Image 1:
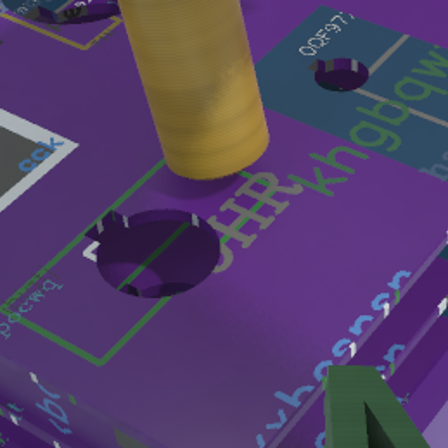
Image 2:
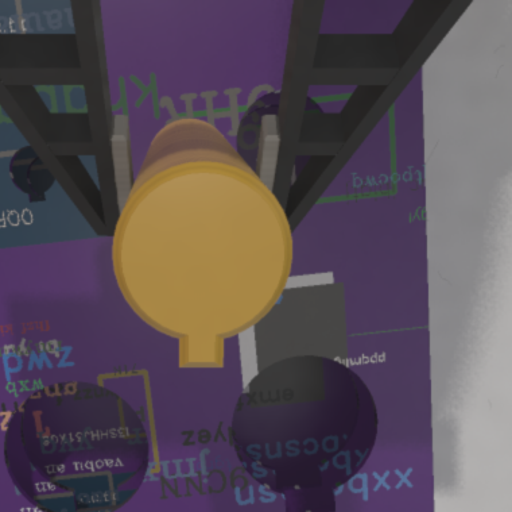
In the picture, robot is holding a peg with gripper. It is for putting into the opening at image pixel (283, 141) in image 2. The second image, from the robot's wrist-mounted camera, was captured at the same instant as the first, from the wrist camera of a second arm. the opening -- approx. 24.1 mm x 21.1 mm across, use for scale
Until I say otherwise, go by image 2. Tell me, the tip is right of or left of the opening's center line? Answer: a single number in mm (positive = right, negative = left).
-21
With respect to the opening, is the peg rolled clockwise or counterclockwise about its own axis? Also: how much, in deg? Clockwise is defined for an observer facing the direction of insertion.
6.4 degrees clockwise
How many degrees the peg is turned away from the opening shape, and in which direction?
6.4° clockwise
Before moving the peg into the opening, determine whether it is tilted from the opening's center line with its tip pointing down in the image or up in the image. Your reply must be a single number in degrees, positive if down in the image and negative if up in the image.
-10.9
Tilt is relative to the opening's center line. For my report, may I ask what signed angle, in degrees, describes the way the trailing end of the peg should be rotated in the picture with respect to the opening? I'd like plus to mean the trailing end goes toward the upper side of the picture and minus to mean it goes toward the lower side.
+10.9°
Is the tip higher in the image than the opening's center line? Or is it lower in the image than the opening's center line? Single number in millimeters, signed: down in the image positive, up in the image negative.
+5
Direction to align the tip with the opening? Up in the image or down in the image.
Up
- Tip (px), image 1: (218, 152)
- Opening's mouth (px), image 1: (158, 252)
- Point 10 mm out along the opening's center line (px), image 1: (150, 207)
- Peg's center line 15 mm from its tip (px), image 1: (198, 75)
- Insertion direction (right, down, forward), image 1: [0.06, 0.59, 0.80]
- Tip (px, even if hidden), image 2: (189, 164)
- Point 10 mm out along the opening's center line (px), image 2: (290, 134)
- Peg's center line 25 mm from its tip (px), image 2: (191, 178)
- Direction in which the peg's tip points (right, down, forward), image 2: [-0.01, -0.42, 0.91]
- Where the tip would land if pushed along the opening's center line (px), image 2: (189, 166)
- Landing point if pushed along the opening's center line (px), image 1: (220, 173)
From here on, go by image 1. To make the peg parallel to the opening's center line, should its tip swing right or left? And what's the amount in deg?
7.4 degrees left
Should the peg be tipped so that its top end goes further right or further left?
right
